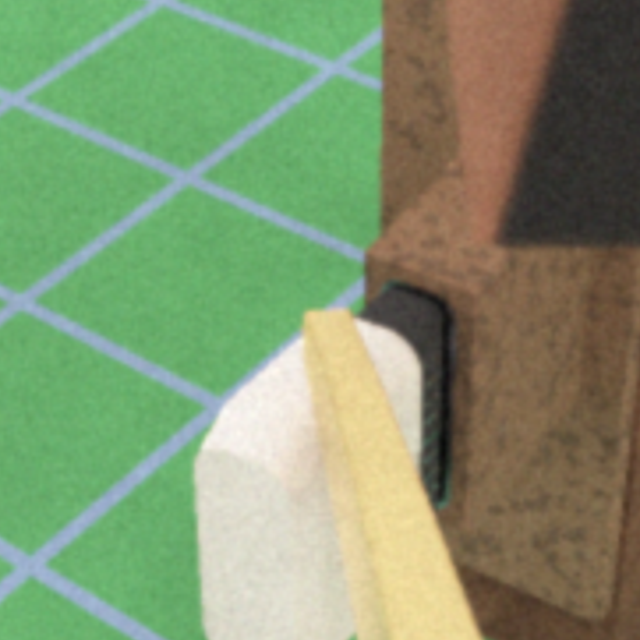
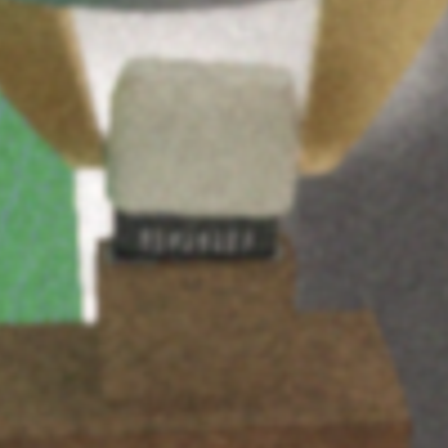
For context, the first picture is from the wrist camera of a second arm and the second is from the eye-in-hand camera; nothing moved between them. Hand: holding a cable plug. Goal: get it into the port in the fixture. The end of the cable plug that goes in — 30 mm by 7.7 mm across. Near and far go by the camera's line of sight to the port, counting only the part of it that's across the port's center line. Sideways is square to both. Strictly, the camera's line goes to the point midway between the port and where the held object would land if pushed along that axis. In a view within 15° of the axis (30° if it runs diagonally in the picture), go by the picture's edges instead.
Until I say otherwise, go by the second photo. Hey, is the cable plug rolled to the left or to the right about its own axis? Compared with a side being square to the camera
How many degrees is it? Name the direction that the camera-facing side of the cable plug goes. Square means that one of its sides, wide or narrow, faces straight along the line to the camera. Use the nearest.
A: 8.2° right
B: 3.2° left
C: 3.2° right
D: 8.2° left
A
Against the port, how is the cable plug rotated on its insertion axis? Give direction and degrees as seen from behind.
Anticlockwise 3.3°
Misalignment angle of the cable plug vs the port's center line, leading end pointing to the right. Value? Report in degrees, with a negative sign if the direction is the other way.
-5.5
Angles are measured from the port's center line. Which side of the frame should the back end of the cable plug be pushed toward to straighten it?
Left
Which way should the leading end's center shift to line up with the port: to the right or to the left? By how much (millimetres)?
0.1 mm right
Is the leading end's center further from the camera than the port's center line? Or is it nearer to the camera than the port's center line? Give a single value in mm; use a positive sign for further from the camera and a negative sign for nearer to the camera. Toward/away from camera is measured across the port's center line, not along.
-0.1
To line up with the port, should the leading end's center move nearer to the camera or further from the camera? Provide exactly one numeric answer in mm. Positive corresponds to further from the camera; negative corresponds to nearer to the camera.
0.1
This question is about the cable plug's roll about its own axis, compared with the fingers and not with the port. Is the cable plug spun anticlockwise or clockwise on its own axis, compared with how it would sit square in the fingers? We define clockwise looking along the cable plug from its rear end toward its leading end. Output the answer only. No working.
Anticlockwise
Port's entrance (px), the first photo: [416, 398]
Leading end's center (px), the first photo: [410, 407]
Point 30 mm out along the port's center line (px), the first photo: [267, 565]
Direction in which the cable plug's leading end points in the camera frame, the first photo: [0.61, -0.49, 0.63]
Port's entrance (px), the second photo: [193, 249]
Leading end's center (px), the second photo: [192, 242]
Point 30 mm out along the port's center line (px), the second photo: [191, 92]
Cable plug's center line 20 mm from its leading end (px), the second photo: [202, 139]
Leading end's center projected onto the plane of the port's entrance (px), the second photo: [193, 249]
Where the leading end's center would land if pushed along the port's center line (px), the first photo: [417, 399]
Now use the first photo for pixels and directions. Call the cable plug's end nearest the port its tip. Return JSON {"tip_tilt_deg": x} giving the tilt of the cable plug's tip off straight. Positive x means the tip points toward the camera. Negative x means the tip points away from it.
{"tip_tilt_deg": -4.7}
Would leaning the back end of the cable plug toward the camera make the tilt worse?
Yes
